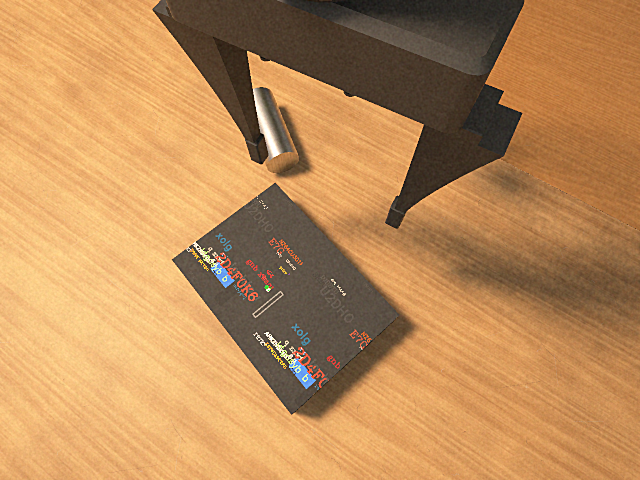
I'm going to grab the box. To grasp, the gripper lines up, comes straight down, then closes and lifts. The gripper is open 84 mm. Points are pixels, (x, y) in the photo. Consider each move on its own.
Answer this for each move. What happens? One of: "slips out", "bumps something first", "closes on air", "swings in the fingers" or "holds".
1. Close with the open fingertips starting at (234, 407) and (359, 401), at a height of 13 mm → slips out
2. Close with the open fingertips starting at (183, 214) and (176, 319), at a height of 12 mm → slips out
